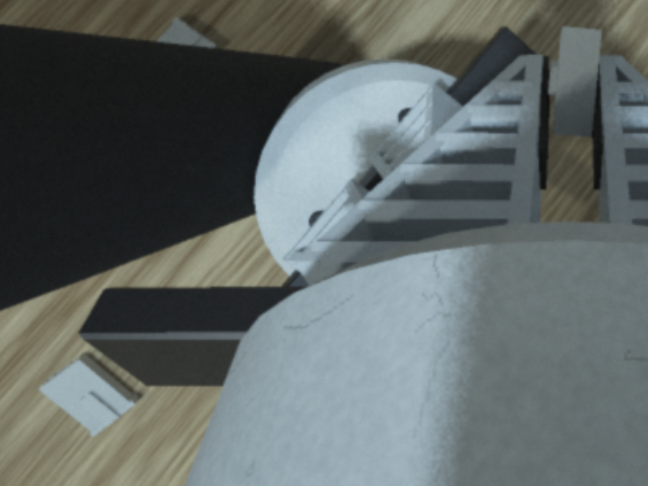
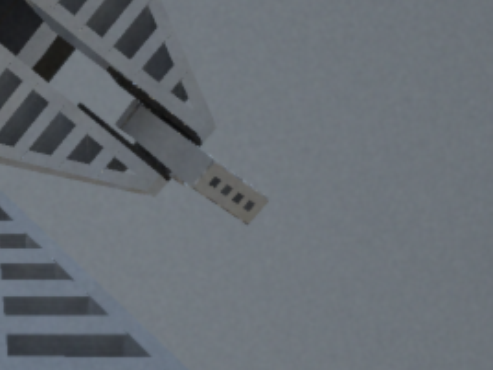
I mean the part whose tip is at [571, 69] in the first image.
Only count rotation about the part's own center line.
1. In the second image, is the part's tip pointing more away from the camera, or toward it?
Toward
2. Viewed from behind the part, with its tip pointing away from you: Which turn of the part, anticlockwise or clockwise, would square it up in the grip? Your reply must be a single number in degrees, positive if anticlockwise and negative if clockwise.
5.0
